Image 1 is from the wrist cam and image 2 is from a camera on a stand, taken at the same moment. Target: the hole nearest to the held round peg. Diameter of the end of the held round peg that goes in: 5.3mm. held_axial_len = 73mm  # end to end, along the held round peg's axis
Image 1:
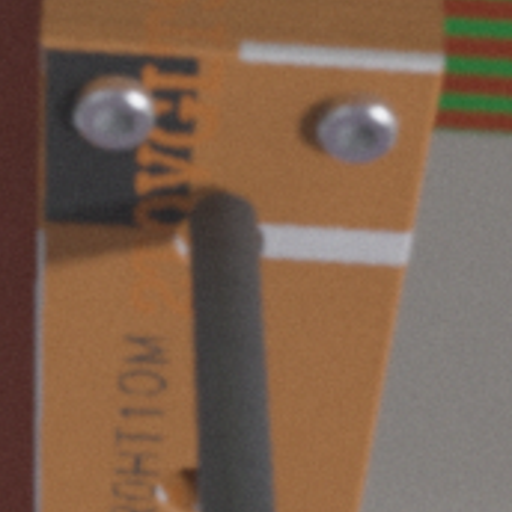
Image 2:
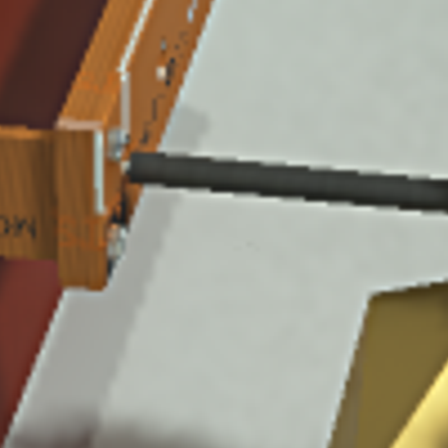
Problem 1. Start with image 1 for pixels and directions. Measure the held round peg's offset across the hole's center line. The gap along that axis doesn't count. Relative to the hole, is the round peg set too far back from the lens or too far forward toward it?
Too far forward toward the lens, 3.9 mm.
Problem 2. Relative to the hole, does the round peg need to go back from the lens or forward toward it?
Back from the lens, 3.9 mm.
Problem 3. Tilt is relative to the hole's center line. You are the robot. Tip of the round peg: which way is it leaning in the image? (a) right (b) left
b
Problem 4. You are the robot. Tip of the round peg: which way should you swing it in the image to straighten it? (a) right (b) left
a
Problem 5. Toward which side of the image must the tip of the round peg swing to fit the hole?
Right
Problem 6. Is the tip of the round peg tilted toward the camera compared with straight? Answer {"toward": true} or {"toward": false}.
{"toward": false}
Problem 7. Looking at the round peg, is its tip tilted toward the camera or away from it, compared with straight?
away
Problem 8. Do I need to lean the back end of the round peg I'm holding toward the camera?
No.
